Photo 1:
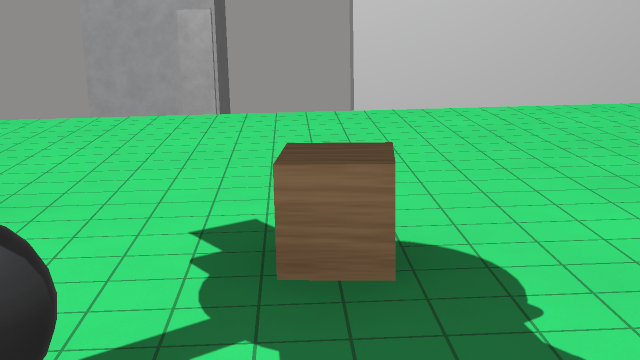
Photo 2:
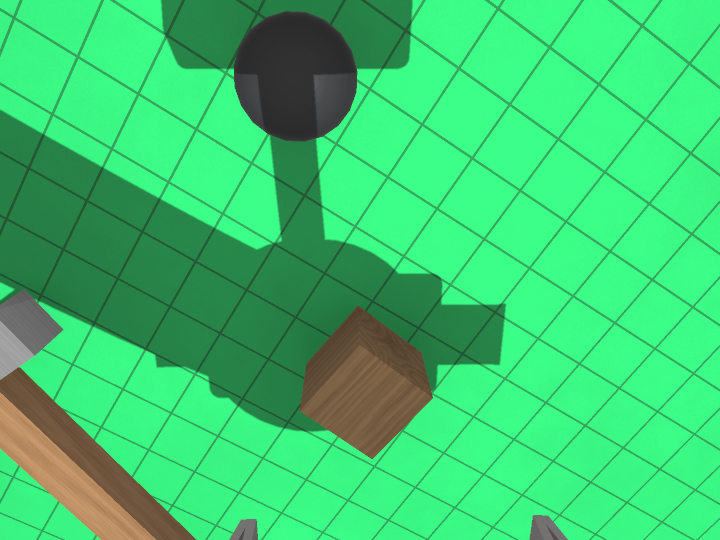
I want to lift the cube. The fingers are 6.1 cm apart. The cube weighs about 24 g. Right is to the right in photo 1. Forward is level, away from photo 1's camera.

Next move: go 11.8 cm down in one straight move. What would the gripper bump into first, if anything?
The table
